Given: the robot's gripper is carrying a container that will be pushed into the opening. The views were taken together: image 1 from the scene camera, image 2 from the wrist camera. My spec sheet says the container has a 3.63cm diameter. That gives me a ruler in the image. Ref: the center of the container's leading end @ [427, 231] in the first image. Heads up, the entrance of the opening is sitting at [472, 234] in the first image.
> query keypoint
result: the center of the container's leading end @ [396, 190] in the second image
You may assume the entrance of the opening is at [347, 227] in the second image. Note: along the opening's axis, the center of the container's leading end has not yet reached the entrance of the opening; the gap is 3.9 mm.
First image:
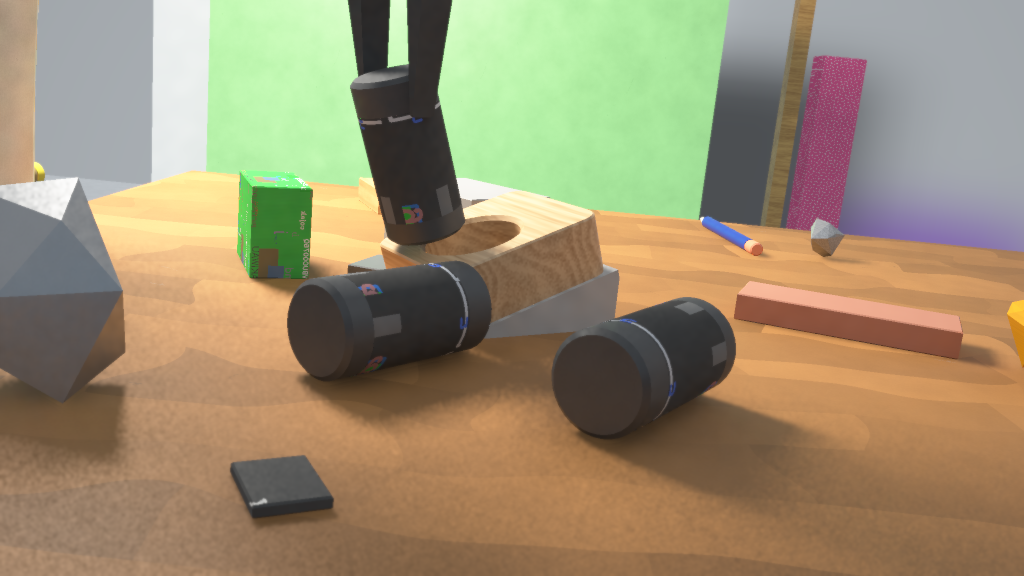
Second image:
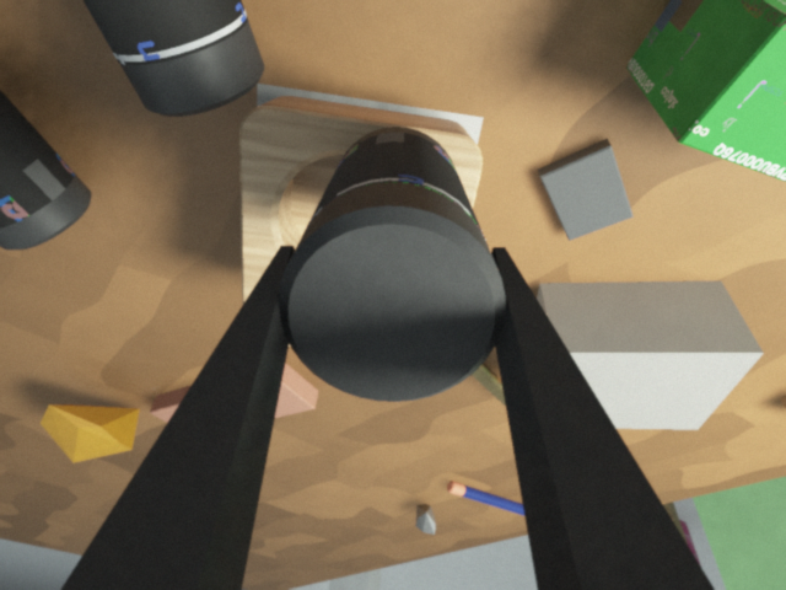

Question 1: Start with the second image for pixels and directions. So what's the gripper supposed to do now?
Move the container 13.0 mm left and 15.8 mm away from the camera. Then guide it straight in.
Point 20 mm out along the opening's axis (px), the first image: [462, 192]
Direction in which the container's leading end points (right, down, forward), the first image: [0.18, 0.90, 0.39]
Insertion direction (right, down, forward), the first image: [0.19, 0.90, 0.38]
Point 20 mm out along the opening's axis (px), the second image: [340, 253]
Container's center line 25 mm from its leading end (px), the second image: [395, 218]
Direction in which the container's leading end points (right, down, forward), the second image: [0.02, -0.48, 0.88]
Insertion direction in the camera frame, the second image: [0.01, -0.48, 0.88]
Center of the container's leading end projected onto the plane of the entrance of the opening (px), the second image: [396, 186]
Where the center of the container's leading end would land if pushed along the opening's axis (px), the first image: [429, 239]

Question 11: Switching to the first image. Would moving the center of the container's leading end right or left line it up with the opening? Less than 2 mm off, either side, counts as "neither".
Right

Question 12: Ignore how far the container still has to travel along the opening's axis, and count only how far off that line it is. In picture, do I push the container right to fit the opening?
Yes
